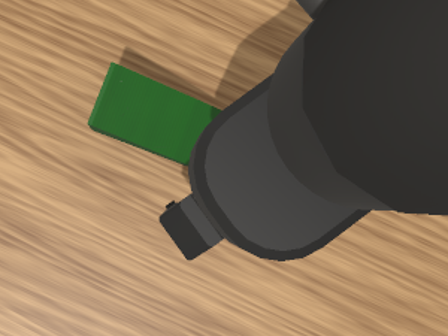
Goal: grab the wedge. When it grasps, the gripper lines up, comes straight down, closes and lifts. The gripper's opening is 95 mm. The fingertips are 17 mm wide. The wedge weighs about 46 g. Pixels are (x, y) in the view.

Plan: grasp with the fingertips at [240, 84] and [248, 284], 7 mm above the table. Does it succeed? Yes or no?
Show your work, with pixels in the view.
Way in: clear.
The fingers overlap it by 6 mm from their tips.
They meet a corner or a slope.
That's too steep for friction to hold.
Answer: No
